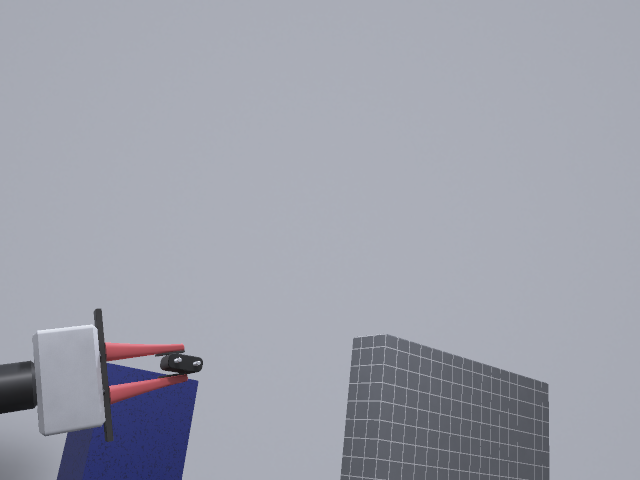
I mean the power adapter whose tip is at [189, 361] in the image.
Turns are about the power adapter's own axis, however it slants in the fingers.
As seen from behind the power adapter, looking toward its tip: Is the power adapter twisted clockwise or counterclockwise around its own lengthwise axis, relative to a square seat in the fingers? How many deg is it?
counterclockwise, 17°
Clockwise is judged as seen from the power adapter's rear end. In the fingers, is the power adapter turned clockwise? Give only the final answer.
no
